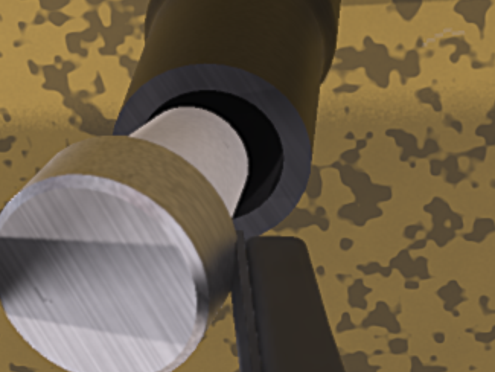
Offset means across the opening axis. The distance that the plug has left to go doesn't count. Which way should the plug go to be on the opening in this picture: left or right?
right
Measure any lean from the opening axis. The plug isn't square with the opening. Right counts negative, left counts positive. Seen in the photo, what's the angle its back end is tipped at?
12°
